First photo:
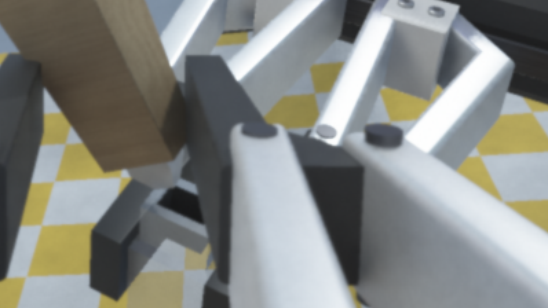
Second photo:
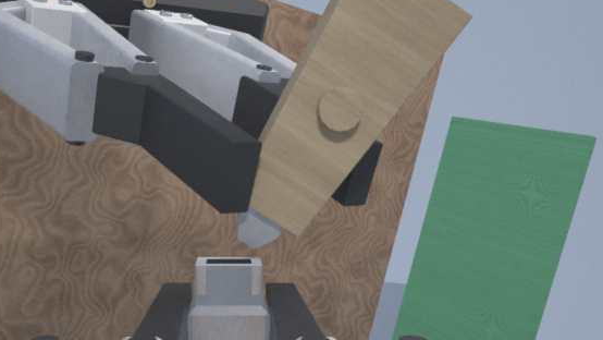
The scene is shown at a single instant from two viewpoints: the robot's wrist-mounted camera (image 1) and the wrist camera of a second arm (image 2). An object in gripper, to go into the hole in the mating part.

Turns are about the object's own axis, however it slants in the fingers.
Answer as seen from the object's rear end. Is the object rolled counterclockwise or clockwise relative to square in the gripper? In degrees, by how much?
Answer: Clockwise, 31 degrees
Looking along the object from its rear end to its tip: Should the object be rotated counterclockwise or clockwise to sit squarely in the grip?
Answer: Counterclockwise
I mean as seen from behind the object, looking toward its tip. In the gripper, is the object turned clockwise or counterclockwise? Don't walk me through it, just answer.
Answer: Clockwise
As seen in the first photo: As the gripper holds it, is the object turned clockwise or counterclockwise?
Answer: Clockwise
